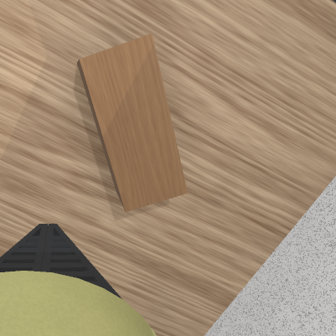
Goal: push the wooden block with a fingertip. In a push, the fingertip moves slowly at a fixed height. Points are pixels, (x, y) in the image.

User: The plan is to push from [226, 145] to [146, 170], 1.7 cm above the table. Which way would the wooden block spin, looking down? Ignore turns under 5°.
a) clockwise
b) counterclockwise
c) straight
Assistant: a
